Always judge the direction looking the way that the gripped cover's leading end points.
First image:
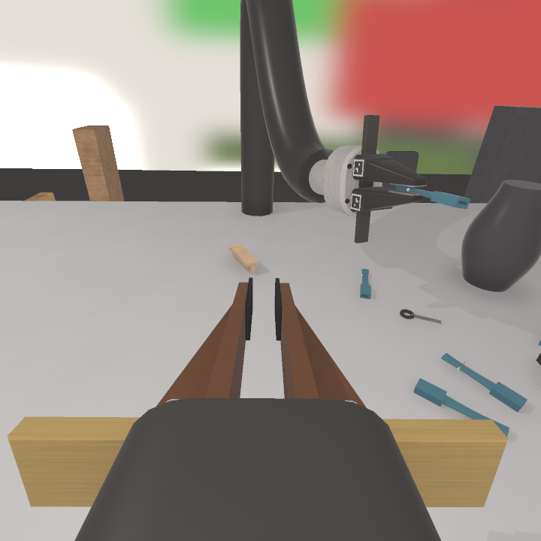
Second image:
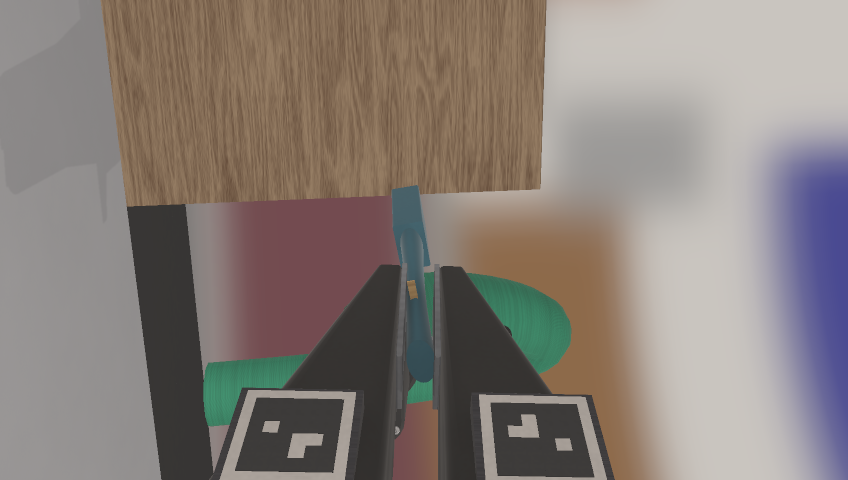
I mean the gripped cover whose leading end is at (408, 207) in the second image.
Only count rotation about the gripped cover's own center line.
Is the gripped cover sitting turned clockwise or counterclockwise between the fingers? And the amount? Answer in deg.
counterclockwise, 11°
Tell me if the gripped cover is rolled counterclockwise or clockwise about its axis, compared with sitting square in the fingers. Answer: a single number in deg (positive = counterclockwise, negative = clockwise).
11
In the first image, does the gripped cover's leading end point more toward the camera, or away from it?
toward
